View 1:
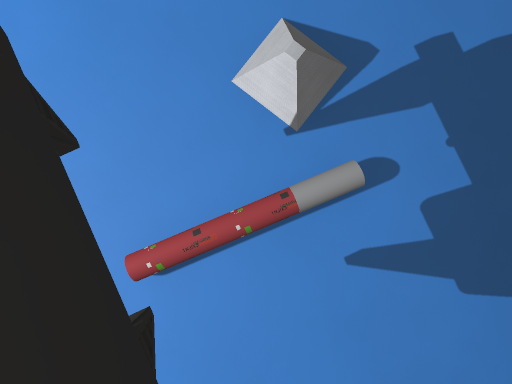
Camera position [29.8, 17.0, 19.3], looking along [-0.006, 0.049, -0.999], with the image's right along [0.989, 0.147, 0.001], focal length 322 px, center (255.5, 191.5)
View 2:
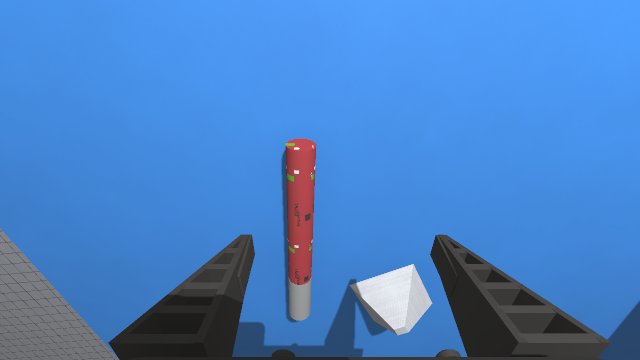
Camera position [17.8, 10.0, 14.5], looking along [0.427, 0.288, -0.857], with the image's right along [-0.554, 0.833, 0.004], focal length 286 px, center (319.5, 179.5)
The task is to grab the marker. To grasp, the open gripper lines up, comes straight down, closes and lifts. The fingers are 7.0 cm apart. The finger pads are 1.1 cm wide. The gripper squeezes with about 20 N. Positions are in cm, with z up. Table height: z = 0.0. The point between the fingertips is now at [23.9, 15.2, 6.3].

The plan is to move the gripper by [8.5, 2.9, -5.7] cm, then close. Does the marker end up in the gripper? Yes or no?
Yes

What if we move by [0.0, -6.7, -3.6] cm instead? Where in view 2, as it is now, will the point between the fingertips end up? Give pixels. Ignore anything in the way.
[211, 121]

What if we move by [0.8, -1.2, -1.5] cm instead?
[308, 220]

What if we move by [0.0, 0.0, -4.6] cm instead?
[336, 182]
